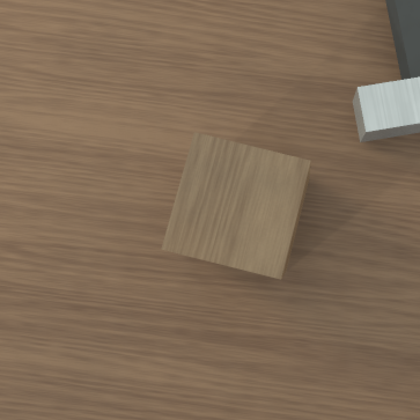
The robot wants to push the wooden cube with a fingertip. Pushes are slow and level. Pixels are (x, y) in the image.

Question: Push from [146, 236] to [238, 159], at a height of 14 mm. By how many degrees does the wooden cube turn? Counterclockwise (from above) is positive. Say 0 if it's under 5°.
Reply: -27
